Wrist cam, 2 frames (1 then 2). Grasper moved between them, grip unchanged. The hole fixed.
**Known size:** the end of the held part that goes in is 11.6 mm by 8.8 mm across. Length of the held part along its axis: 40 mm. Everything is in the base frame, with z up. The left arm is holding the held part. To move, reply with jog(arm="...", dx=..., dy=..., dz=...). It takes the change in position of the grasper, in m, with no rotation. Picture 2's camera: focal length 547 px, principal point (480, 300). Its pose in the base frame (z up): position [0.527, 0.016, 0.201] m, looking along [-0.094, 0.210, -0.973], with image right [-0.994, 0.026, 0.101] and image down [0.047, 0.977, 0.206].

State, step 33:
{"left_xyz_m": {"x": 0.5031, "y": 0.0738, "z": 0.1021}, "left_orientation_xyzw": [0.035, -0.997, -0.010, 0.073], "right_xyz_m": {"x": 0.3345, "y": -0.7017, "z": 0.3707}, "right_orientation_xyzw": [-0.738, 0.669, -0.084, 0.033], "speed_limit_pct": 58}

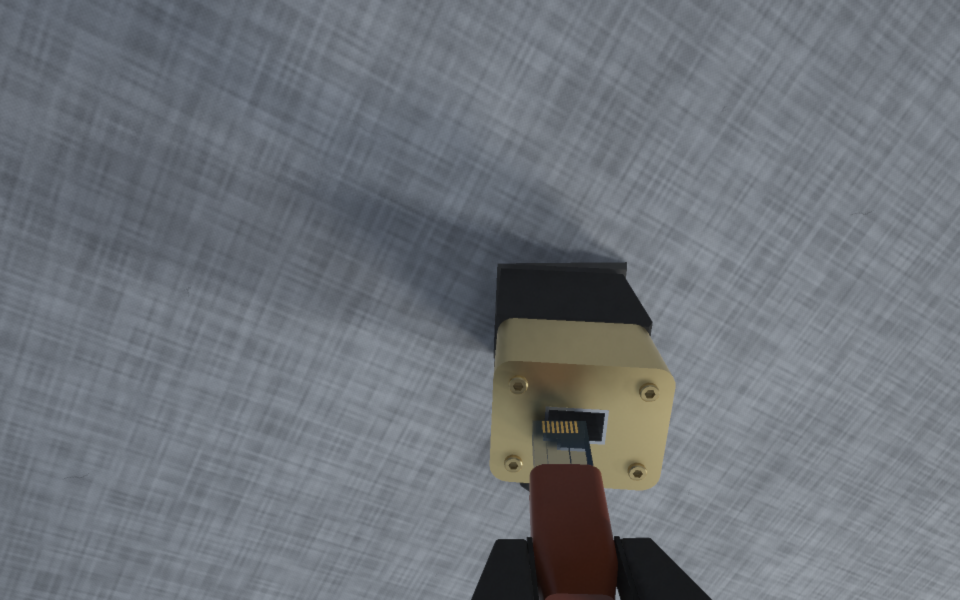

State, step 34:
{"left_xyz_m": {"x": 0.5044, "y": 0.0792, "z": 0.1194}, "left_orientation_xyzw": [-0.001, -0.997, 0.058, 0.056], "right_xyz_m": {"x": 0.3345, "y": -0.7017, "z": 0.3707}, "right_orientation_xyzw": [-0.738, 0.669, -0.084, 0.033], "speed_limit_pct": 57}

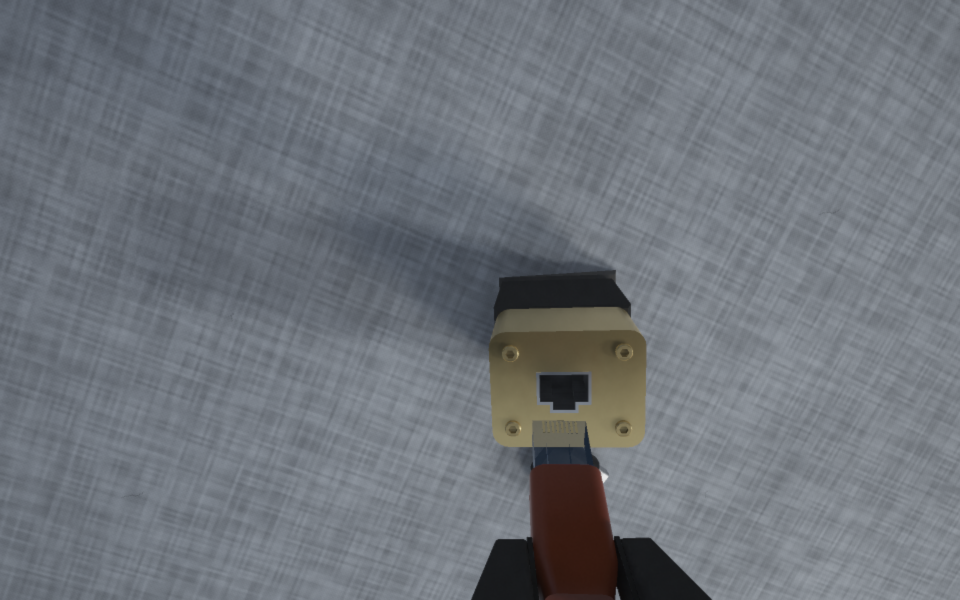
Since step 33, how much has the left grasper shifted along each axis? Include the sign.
{"x": 0.0013, "y": 0.0054, "z": 0.0173}
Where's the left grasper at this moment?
{"x": 0.5044, "y": 0.0792, "z": 0.1194}
